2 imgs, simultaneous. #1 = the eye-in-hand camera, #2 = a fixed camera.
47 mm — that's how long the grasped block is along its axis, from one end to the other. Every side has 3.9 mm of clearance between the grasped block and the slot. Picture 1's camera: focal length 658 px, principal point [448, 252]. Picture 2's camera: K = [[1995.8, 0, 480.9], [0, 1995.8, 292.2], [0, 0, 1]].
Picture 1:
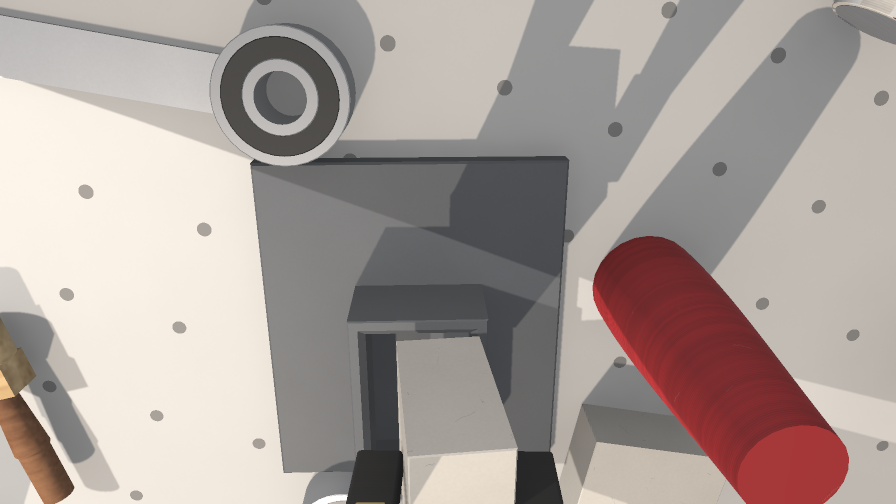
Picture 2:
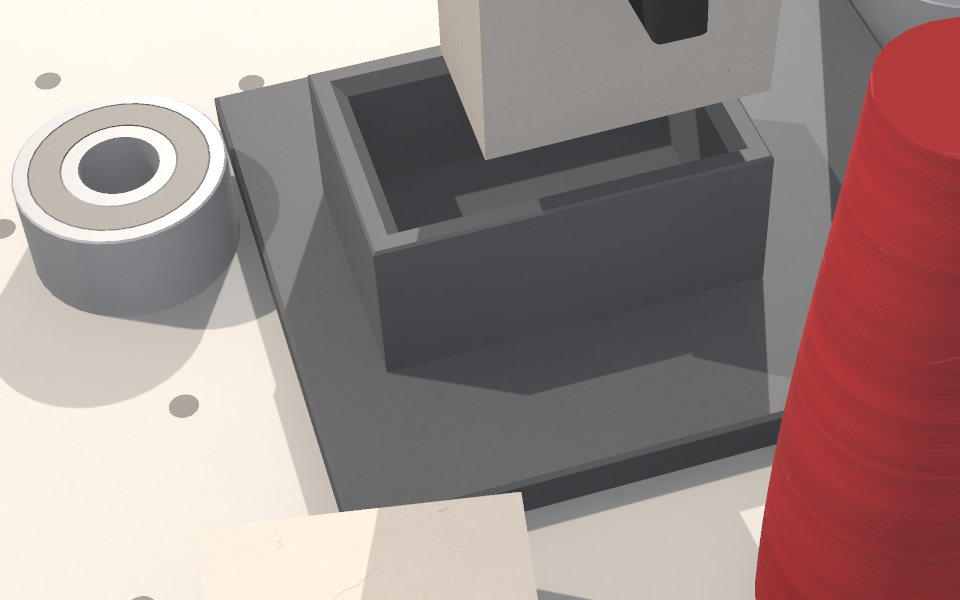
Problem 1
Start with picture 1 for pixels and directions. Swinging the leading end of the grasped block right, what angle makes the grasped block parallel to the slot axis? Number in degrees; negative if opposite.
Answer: +5
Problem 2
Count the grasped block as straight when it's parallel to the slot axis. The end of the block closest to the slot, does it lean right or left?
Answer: It leans left.
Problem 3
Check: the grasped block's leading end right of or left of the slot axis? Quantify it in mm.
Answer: 5.4 mm right
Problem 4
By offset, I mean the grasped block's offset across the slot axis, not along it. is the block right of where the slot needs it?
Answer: yes
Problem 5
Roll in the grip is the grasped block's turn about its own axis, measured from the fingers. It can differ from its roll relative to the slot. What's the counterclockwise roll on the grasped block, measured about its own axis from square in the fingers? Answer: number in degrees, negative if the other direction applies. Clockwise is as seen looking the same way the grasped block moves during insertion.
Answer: 0
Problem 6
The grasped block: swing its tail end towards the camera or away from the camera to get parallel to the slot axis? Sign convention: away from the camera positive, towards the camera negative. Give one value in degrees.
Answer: -1
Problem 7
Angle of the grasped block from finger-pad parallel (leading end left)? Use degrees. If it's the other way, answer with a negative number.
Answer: +8
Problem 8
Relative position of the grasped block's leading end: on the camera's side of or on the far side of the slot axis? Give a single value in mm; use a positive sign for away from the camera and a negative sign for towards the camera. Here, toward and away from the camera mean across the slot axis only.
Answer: -8.8
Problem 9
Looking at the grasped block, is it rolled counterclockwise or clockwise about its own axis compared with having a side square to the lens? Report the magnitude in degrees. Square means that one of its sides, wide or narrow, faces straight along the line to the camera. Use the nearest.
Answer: 9° clockwise
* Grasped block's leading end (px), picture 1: [438, 405]
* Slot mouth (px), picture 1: [419, 411]
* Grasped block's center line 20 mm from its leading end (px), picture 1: [446, 451]
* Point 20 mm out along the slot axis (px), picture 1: [419, 454]
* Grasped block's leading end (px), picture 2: [603, 71]
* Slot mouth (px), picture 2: [534, 114]
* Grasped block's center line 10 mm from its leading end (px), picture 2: [605, 21]
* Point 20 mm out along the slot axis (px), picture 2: [531, 8]
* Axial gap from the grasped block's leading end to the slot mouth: 10.2 mm
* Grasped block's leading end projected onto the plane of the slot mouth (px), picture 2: [603, 124]
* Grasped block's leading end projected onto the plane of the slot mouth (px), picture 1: [437, 385]
